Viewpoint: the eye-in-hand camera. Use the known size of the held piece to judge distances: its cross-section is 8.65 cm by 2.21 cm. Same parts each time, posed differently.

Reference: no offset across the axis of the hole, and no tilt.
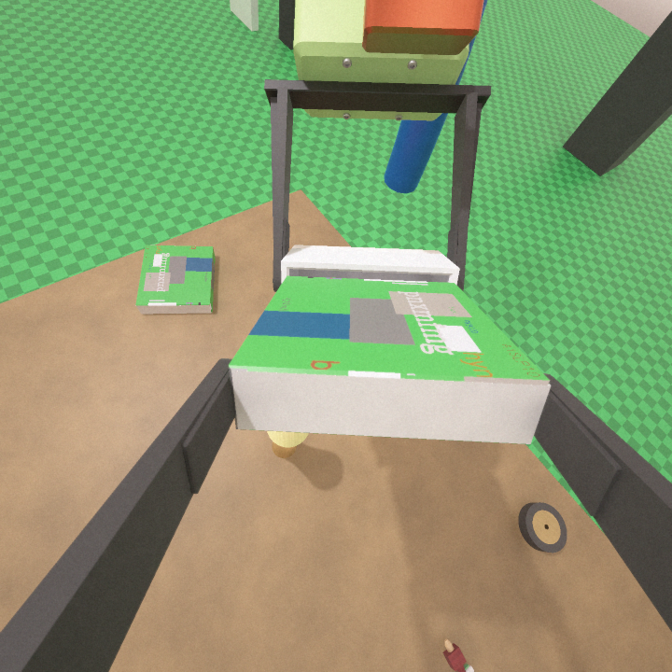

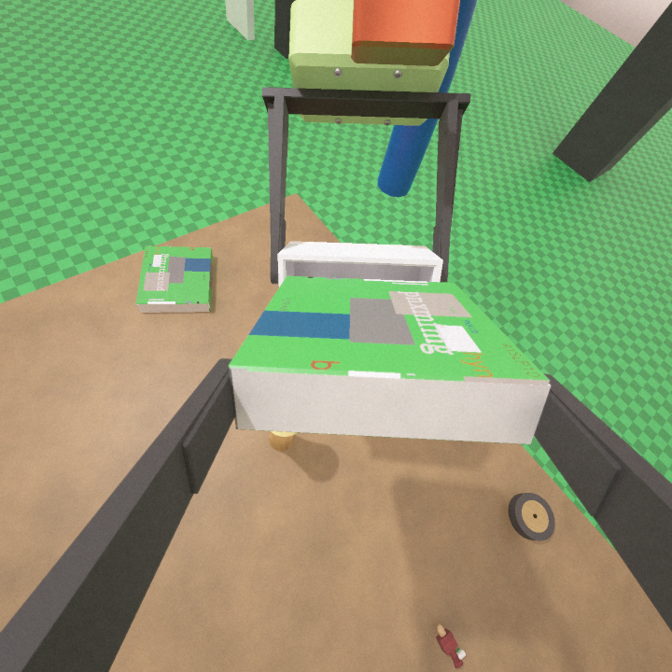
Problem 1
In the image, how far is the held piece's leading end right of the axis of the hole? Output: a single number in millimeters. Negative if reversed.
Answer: 4.2
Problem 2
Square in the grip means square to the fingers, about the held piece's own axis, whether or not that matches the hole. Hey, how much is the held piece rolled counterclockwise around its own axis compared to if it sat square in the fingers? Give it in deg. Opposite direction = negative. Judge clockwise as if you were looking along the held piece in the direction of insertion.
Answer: 0
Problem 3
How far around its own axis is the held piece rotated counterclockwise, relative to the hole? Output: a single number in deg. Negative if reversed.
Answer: 0
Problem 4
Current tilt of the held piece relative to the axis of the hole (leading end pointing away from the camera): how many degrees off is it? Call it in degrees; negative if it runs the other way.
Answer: -1
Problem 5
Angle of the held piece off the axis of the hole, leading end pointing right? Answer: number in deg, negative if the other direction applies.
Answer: 1
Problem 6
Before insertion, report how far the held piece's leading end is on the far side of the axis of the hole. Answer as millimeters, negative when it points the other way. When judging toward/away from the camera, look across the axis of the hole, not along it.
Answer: 1.8
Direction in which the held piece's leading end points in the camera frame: [0.04, -0.42, 0.91]

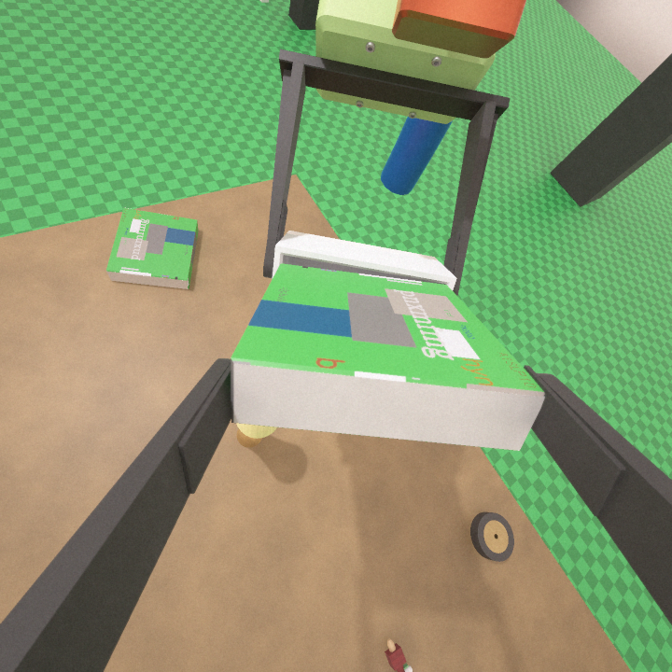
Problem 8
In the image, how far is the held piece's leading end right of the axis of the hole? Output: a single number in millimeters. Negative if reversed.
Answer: -0.1
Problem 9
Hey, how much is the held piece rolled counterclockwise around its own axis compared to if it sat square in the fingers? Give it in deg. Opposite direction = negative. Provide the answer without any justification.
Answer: -6
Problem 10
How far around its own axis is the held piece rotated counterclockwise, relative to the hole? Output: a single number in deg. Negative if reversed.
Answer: 2
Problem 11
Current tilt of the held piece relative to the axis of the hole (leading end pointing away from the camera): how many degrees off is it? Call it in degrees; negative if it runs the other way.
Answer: -1
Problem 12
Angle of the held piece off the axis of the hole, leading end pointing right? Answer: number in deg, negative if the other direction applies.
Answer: -1
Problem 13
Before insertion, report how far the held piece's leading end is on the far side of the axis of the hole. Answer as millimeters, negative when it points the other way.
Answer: 0.1
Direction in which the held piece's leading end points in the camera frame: [-0.01, -0.45, 0.89]

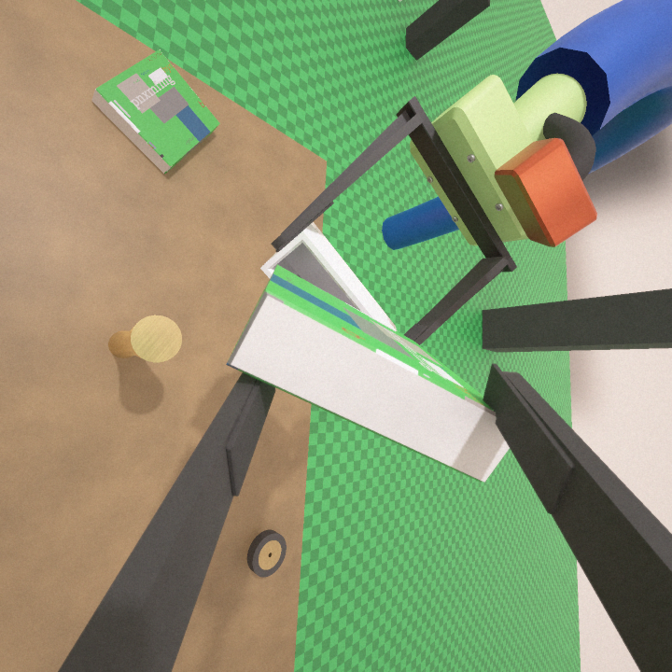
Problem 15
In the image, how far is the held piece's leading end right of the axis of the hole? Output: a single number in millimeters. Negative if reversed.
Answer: 2.1
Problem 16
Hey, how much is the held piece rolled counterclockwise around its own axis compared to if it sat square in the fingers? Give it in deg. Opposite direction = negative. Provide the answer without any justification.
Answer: -28
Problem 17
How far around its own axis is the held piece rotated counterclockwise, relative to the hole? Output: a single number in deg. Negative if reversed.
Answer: 21
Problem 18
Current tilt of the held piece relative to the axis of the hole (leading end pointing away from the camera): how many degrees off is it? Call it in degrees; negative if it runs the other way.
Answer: 10
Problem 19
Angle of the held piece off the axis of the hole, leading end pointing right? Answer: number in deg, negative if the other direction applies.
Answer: -9
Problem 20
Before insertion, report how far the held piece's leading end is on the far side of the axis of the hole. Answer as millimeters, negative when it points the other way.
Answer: -2.3
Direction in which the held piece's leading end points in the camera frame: [-0.13, -0.26, 0.96]

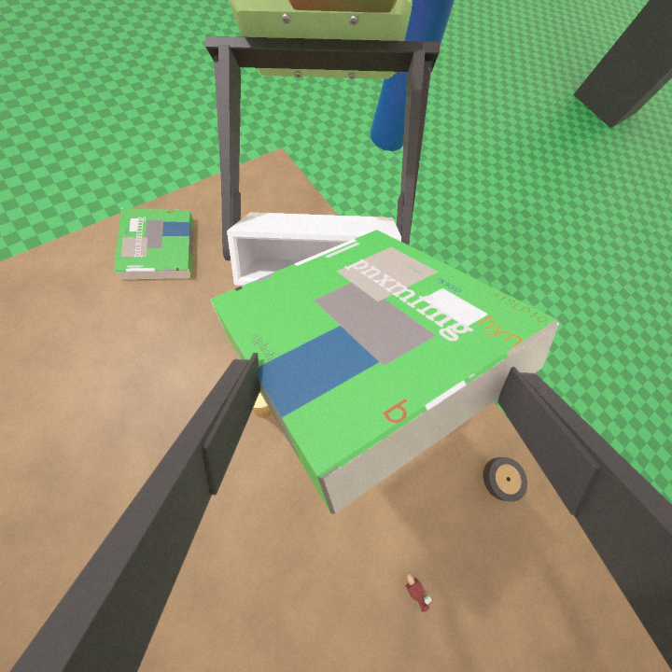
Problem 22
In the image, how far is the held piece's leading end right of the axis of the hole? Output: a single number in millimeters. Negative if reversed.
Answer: -1.9
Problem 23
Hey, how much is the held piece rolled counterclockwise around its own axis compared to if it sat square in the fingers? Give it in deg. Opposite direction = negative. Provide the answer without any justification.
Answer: 11
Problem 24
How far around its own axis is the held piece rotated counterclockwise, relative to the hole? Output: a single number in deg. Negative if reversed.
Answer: 12
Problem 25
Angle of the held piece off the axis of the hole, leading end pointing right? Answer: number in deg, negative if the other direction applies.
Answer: -33
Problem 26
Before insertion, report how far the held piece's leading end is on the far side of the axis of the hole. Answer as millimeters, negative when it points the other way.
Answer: -2.6
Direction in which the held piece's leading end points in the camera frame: [-0.52, -0.51, 0.69]

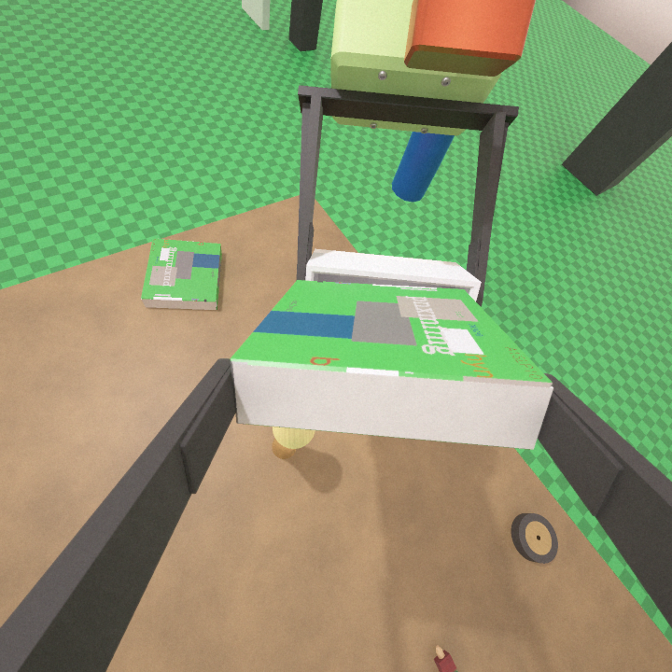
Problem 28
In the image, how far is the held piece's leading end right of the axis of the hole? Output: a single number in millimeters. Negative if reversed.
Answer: -6.8
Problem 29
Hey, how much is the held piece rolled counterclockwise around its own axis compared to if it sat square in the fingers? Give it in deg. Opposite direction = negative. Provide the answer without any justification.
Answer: 0
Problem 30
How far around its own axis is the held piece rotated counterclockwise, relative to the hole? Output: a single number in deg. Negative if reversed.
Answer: 3
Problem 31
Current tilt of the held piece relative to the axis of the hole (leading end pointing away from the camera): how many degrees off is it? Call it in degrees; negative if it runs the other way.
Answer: 2
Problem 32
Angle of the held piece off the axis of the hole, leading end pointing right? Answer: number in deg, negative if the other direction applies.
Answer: 3
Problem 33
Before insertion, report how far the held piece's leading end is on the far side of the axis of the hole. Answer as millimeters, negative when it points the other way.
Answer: -4.4
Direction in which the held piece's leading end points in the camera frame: [0.10, -0.39, 0.92]

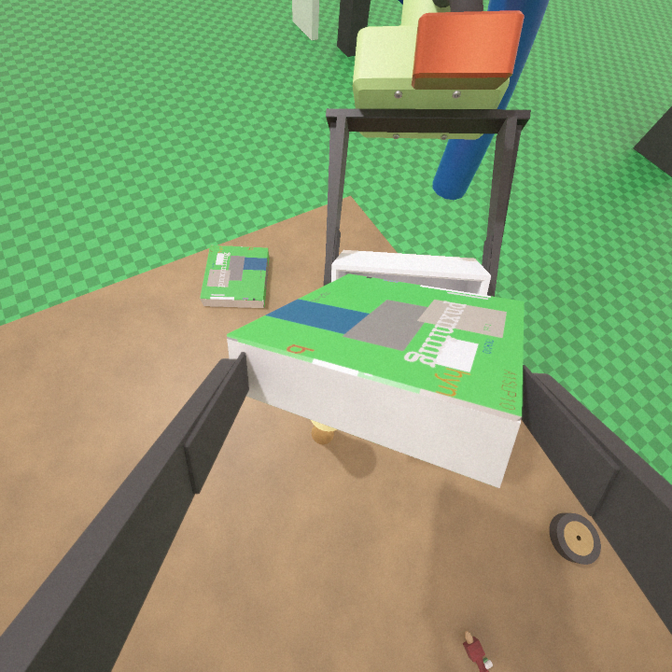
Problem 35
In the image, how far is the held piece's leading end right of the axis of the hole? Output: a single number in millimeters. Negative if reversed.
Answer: 9.7
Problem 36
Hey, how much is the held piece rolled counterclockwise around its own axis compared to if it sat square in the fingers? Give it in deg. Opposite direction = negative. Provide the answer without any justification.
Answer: 0
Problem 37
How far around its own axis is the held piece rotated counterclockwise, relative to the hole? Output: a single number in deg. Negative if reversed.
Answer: 0
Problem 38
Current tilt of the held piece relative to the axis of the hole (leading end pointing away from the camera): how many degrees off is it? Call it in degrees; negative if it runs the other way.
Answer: 4
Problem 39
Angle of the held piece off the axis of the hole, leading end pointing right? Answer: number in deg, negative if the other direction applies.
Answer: 17
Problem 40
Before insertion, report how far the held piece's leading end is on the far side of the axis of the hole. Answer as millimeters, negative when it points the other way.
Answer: -5.5
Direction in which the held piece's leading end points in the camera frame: [0.45, -0.36, 0.82]

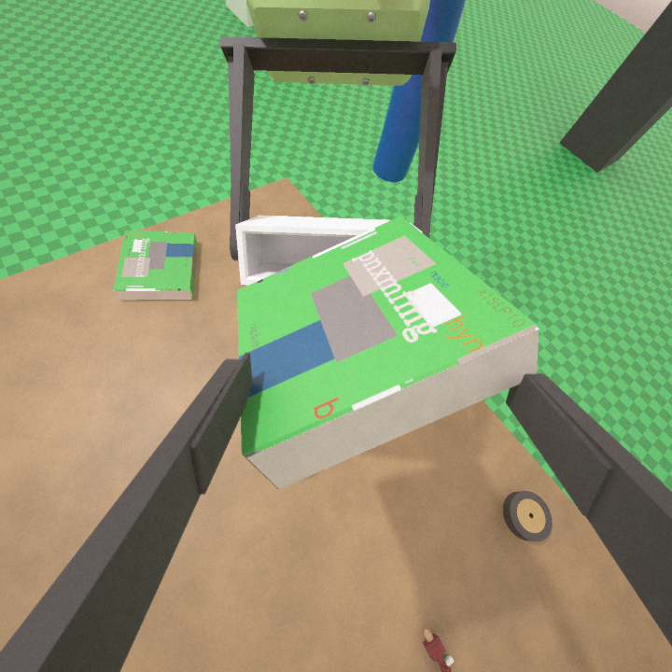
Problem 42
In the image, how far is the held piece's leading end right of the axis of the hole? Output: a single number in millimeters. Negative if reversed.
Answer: -0.1
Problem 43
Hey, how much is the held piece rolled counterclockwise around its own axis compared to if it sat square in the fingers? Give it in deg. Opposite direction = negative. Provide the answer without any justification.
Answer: 21
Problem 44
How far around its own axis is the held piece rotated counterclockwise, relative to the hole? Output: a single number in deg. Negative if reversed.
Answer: 23
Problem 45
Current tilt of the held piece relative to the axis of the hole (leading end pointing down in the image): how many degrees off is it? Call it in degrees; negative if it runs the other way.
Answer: -12
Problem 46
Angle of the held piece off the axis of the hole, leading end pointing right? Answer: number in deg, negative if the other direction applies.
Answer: -16
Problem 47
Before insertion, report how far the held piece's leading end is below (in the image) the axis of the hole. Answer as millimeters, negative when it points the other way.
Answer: 3.1
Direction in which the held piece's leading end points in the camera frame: [-0.24, -0.58, 0.78]
